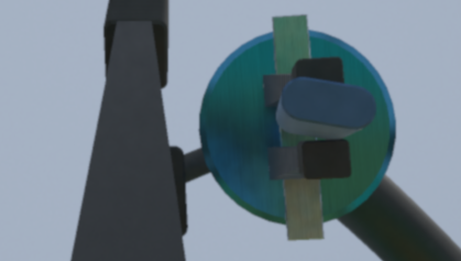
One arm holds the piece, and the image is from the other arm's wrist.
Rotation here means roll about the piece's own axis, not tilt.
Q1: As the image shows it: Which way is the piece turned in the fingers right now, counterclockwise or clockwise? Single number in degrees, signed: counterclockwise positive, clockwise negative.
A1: -13
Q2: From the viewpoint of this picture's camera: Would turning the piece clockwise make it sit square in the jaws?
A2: No
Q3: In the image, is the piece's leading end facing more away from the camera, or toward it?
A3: Toward
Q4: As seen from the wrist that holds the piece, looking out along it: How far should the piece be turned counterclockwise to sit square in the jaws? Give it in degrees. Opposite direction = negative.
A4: -13
